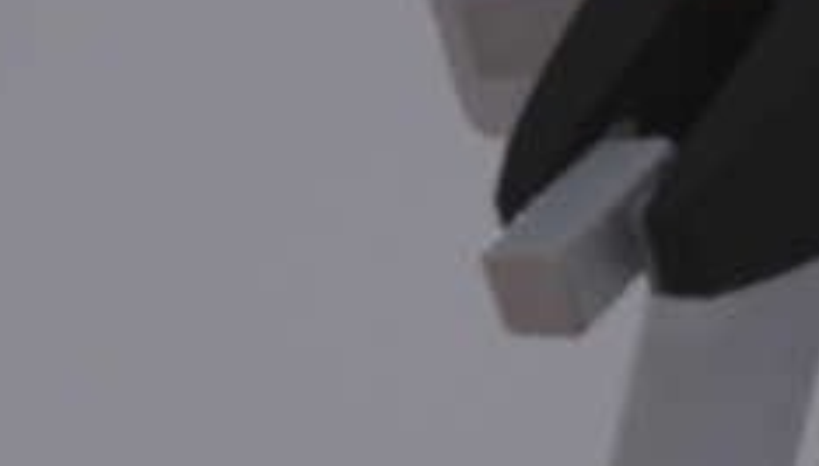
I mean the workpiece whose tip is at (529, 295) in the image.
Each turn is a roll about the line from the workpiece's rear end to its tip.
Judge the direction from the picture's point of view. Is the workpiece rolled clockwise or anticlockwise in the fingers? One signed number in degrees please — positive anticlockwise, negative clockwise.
3.0
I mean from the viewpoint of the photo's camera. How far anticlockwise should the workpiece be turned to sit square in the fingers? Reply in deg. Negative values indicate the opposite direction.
-3.0
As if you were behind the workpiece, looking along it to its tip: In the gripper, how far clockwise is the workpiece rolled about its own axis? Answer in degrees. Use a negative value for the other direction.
3.0
